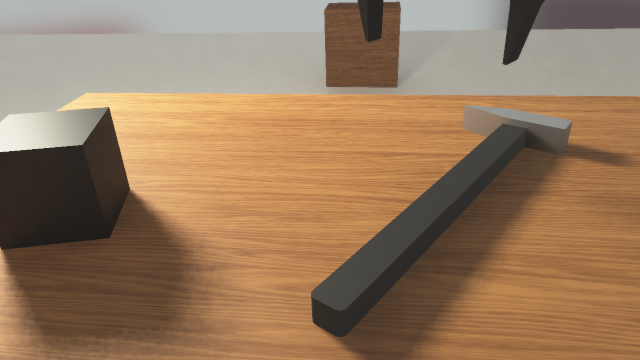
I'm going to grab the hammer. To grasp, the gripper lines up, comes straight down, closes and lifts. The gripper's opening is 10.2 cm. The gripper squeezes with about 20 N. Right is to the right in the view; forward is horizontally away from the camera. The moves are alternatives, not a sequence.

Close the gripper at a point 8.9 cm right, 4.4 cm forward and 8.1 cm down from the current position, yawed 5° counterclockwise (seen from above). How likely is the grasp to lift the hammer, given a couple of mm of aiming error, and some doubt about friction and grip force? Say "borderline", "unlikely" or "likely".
unlikely

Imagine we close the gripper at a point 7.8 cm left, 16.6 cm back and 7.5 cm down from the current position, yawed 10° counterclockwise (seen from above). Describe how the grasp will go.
It swings in the fingers, since they grip too far from its center of mass.

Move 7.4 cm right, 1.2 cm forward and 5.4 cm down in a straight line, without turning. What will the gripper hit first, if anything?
Nothing

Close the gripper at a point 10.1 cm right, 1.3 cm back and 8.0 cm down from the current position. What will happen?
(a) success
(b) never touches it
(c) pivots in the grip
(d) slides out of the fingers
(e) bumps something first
e

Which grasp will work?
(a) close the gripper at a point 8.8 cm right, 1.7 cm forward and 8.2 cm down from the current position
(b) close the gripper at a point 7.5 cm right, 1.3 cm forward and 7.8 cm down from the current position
(b)

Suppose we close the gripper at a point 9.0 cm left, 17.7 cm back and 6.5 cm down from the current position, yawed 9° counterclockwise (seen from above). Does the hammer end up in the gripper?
No

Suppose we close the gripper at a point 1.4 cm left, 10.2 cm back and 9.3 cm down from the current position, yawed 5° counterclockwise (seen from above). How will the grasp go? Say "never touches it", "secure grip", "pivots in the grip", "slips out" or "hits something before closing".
hits something before closing

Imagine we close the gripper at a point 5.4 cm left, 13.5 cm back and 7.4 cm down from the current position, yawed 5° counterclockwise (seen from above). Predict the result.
It swings in the fingers, since they grip too far from its center of mass.

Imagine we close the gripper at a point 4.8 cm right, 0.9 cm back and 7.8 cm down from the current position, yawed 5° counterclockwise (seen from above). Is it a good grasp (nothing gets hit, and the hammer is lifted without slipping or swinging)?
Yes.

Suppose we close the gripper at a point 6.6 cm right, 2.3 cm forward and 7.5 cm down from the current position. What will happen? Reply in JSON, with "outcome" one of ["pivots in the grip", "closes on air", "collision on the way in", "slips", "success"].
{"outcome": "success"}
